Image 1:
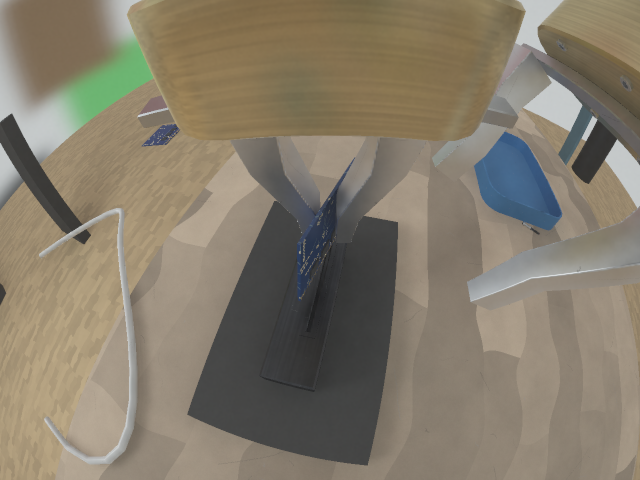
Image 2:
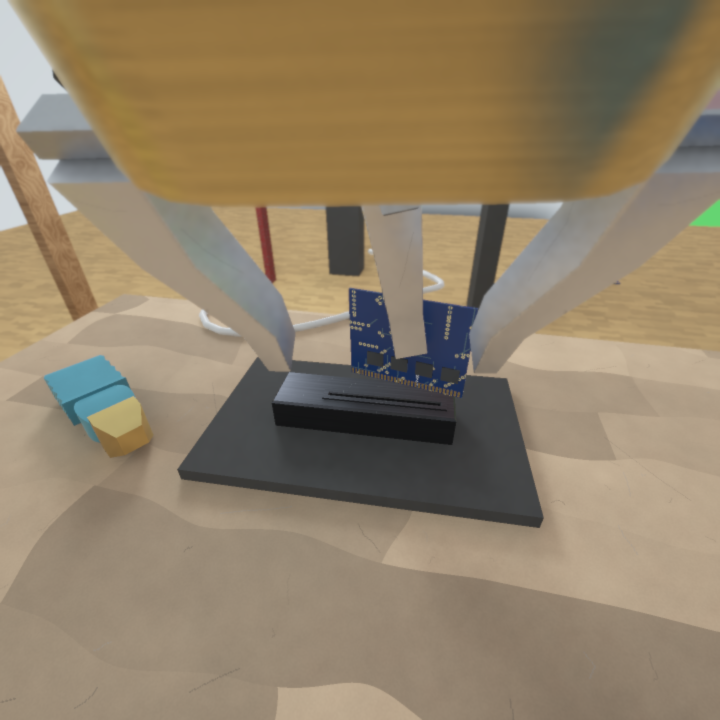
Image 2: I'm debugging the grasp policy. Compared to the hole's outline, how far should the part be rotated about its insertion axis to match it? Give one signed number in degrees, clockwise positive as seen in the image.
-12.7°

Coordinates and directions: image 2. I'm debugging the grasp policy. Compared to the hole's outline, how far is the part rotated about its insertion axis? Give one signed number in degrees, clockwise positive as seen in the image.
12.7°

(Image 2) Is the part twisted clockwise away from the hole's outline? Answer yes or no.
Yes

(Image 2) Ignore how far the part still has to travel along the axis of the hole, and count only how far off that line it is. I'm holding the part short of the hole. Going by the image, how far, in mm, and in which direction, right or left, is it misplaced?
11 mm, right

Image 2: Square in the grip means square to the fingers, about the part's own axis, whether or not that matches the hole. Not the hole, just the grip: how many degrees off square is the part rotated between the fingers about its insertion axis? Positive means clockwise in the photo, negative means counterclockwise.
23.5°

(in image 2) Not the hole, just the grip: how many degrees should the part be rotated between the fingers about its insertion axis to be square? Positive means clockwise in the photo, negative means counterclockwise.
-23.5°

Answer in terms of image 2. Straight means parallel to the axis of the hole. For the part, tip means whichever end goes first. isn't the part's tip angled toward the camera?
no

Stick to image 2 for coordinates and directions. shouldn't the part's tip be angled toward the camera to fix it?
yes

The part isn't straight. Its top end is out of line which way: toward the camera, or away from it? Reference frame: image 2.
toward
